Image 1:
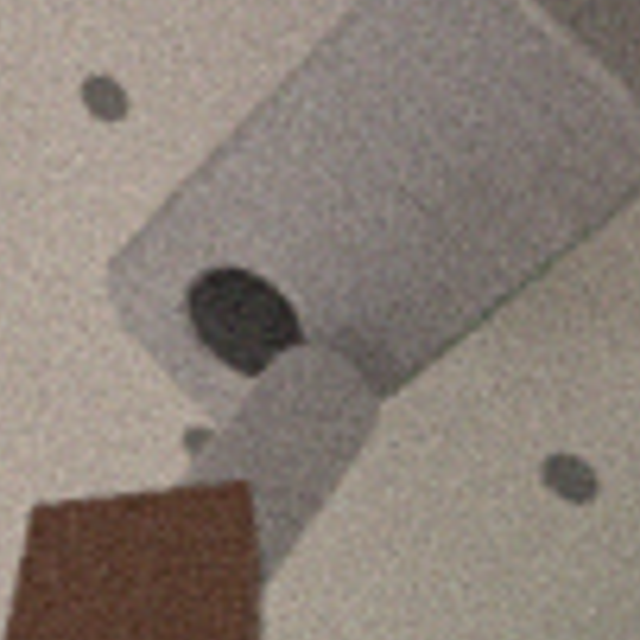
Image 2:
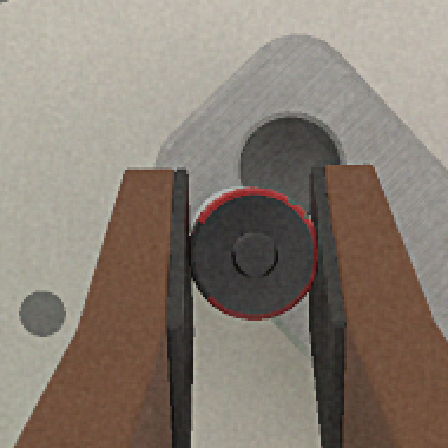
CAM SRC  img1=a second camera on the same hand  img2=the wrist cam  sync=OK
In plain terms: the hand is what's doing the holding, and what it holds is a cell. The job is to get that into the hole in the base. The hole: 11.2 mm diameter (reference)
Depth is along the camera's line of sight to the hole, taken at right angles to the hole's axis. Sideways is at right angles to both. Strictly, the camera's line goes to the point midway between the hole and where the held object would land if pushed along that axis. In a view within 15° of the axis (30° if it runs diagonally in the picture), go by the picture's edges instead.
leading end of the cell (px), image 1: x=324, y=396
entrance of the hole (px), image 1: x=242, y=326
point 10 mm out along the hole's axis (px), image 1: x=189, y=389
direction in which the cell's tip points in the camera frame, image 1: [0.49, -0.33, 0.81]
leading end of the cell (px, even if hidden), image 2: x=239, y=235
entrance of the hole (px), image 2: x=290, y=168
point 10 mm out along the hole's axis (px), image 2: x=294, y=165
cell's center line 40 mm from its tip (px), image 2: x=252, y=252
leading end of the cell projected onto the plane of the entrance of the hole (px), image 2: x=239, y=235
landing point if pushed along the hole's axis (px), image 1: x=325, y=394
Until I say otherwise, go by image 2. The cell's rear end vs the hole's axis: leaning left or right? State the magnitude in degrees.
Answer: right, 1 degree
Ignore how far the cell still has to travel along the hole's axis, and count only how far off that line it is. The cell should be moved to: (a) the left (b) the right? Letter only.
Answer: b
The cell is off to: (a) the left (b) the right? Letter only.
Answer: a
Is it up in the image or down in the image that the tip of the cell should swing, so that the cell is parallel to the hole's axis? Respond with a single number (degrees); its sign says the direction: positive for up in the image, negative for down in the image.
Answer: -1
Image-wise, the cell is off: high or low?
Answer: Low
